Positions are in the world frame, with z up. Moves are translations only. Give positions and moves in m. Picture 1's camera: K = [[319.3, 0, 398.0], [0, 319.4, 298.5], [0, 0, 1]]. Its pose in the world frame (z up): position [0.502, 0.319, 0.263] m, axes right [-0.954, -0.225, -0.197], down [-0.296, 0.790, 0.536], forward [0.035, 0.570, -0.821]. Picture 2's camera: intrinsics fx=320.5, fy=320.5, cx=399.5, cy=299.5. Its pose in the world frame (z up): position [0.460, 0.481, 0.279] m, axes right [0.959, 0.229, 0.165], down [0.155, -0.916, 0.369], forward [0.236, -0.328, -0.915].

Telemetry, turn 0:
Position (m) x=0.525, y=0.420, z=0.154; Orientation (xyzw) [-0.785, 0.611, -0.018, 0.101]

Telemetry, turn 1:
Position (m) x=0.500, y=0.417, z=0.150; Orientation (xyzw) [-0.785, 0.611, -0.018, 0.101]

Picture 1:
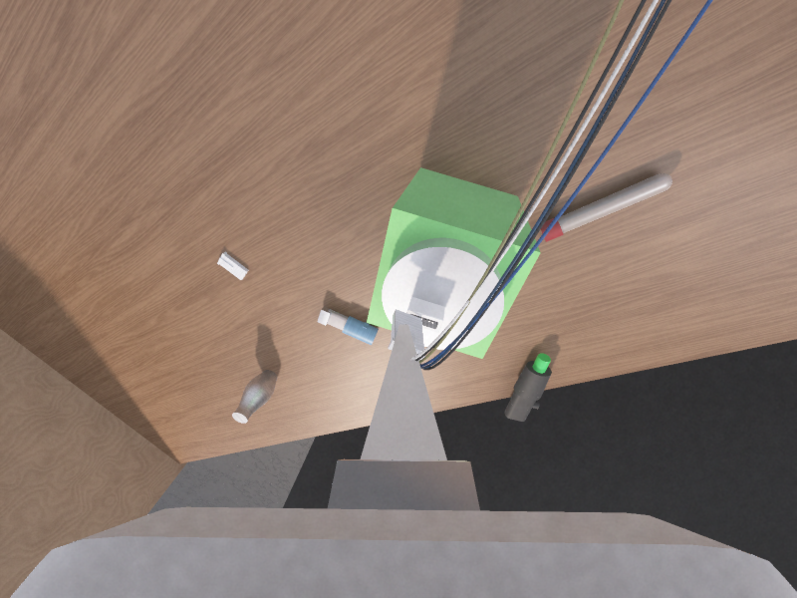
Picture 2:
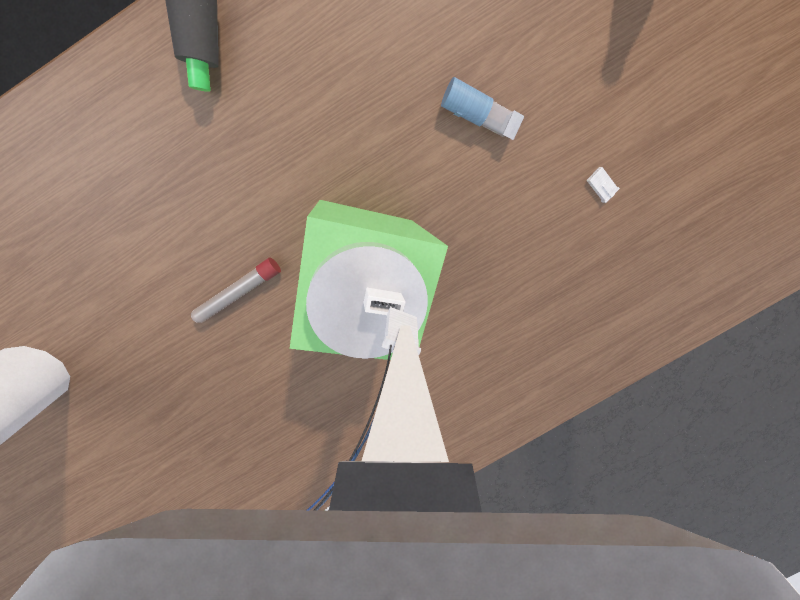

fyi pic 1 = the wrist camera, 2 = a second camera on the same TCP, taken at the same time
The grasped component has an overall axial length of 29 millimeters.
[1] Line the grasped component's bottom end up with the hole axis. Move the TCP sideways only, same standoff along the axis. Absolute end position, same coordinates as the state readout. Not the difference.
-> x=0.491, y=0.419, z=0.150
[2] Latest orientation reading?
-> [-0.785, 0.611, -0.018, 0.101]
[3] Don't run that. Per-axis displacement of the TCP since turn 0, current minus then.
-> x=-0.025, y=-0.003, z=-0.004
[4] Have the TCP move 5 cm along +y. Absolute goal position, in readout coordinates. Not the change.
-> x=0.500, y=0.467, z=0.150
